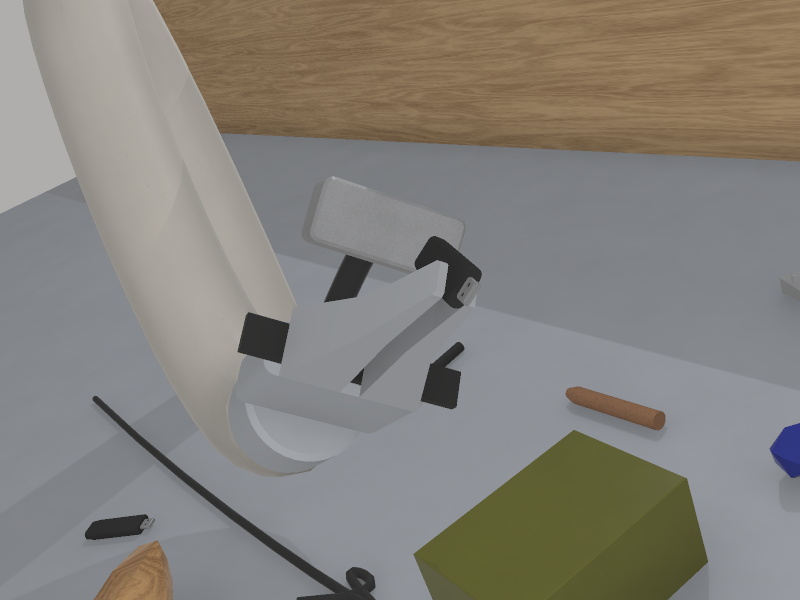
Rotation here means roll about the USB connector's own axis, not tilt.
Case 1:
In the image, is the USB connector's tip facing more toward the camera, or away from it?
Toward

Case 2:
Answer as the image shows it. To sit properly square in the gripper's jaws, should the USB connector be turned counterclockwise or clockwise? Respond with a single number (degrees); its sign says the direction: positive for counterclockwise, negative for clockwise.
12.2

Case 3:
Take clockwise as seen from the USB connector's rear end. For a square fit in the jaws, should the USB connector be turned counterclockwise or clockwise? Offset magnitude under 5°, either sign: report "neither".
Clockwise
